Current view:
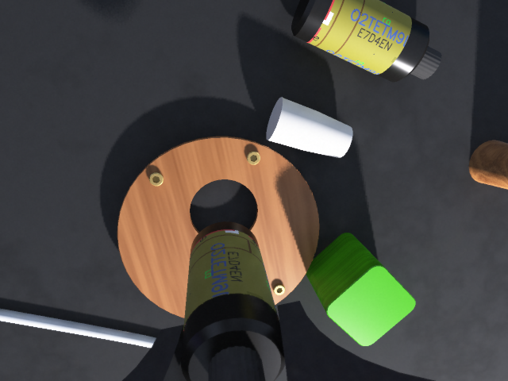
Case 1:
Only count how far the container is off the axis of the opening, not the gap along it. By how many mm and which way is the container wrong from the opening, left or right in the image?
1.9 mm left

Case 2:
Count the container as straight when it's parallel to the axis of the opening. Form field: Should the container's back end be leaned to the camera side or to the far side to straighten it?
The back end should be leaned 4° to the camera side.

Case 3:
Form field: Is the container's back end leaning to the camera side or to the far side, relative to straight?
The back end leans 4° to the far side.
